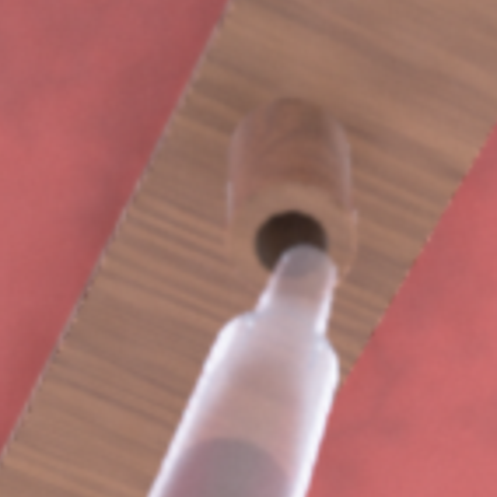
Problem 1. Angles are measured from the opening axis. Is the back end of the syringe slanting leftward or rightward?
It slants leftward.
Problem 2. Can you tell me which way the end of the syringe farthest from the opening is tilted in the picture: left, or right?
Left
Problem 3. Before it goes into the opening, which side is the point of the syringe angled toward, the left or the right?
It's angled toward the right.
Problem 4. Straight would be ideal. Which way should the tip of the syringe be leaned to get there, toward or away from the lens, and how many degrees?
Toward the lens, 2.9°
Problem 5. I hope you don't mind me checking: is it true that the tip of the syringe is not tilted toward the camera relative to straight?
Yes
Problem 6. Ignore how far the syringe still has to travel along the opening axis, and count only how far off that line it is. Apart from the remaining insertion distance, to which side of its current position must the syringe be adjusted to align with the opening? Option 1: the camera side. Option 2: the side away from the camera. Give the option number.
1
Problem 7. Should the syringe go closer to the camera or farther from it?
Closer
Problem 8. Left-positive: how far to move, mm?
1.2 mm
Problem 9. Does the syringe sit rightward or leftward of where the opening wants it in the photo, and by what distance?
Rightward, 1.2 mm
